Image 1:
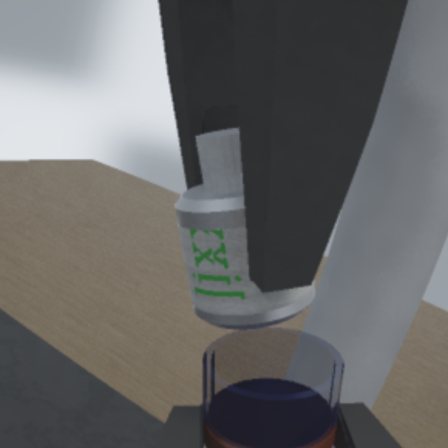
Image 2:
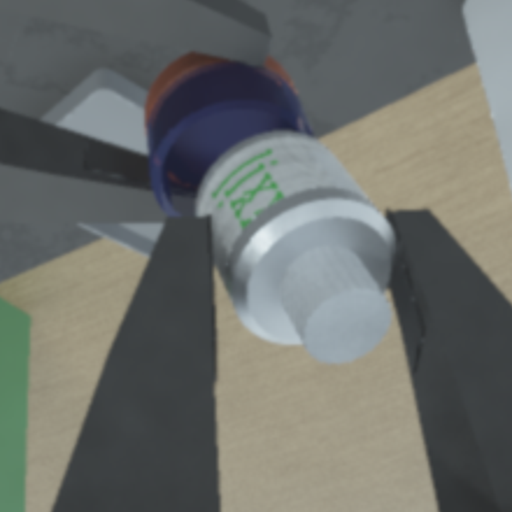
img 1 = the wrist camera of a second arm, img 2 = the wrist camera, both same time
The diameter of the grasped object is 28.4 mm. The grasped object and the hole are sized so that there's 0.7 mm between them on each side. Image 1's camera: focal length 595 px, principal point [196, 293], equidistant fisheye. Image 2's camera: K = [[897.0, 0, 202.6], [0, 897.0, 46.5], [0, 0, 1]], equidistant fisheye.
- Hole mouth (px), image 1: [273, 359]
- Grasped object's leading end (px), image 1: [255, 307]
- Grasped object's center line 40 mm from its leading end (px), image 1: [228, 134]
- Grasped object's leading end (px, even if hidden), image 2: [268, 195]
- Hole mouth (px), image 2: [236, 172]
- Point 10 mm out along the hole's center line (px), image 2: [244, 203]
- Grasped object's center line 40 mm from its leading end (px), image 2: [346, 324]
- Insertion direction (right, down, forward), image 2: [-0.12, -0.47, 0.88]
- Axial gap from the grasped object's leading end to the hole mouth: 13 mm
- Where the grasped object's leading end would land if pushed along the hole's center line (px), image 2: [256, 156]
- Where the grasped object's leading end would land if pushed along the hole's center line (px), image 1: [253, 354]
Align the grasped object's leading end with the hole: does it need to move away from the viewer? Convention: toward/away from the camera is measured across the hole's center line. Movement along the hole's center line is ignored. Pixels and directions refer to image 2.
Yes
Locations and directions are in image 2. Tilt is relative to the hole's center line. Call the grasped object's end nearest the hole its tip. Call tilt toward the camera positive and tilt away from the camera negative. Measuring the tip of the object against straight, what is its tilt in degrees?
-6°
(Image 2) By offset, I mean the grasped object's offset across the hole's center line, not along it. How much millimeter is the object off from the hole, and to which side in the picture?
5 mm to the right
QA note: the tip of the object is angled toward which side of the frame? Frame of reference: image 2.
Left
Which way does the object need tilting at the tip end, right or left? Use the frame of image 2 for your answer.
Right
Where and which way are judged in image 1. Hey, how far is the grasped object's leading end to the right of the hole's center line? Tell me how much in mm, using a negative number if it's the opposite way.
-5
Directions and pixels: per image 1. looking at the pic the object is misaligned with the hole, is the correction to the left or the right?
to the right
